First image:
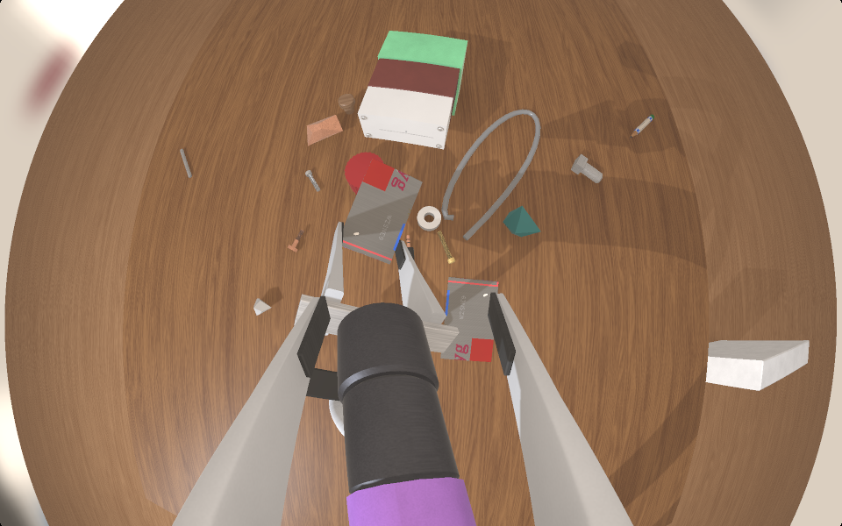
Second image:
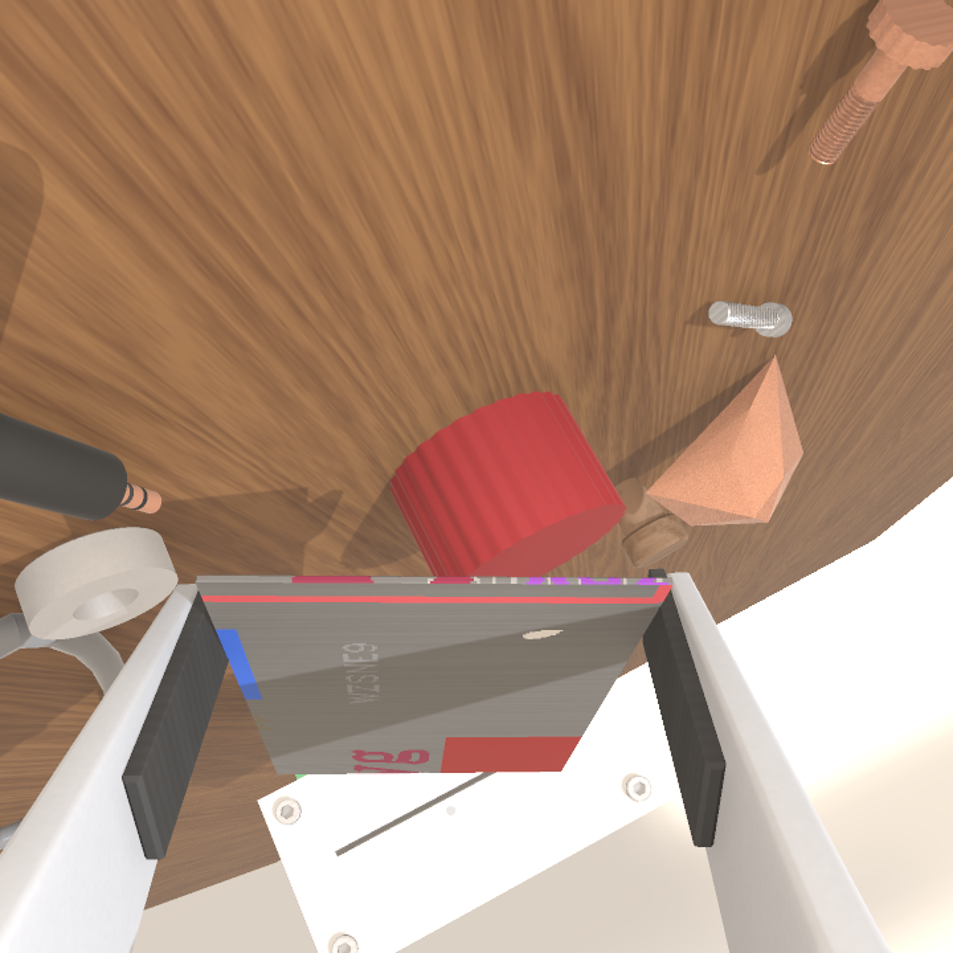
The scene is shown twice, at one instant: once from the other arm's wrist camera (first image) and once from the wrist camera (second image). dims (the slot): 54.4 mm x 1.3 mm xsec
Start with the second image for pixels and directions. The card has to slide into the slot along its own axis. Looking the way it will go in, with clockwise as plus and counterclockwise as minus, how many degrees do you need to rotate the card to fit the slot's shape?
-26°
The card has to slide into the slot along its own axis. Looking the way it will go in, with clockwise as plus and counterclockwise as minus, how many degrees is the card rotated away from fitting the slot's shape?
+26°
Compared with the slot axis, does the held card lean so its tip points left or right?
left
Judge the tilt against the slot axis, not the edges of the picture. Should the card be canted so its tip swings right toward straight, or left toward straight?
Right
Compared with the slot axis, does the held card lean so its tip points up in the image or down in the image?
down
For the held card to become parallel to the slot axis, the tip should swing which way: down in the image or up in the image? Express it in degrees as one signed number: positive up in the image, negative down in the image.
12
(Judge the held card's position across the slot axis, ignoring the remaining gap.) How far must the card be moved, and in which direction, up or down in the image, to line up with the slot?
4.0 mm down
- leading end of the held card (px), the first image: [397, 170]
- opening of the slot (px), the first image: [406, 133]
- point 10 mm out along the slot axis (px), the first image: [403, 141]
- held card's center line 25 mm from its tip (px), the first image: [388, 193]
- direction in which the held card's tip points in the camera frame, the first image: [0.36, -0.93, 0.01]
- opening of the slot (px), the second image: [444, 796]
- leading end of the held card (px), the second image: [420, 771]
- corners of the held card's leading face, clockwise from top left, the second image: [285, 770], [553, 767], [553, 772], [285, 774]
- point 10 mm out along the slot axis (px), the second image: [442, 795]
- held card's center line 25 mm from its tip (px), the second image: [424, 733]
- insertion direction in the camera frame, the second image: [0.01, 0.34, 0.94]
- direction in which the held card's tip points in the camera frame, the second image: [-0.07, 0.52, 0.85]
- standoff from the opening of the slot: 39.7 mm
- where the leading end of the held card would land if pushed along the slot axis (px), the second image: [432, 778]
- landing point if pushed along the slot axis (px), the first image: [407, 136]
